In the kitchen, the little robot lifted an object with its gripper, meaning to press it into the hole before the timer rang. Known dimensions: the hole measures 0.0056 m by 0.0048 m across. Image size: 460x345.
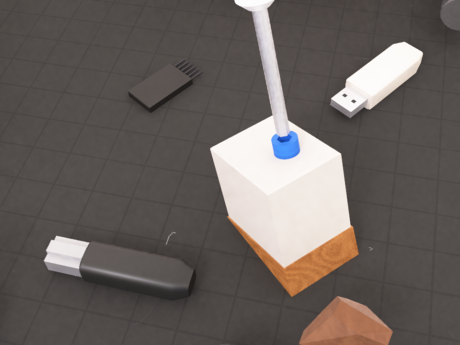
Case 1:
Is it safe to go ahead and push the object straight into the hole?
Yes. It's lined up and straight, so slide it straight in.
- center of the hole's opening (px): (284, 138)
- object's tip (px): (283, 133)
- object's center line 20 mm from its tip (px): (273, 84)
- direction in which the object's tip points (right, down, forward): [0.21, 0.78, 0.59]
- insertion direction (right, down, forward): [0.21, 0.78, 0.59]
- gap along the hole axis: 1.8 mm
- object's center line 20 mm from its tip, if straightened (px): (273, 84)
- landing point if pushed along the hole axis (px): (284, 138)
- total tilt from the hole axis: 0.0°
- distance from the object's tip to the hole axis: 0.1 mm
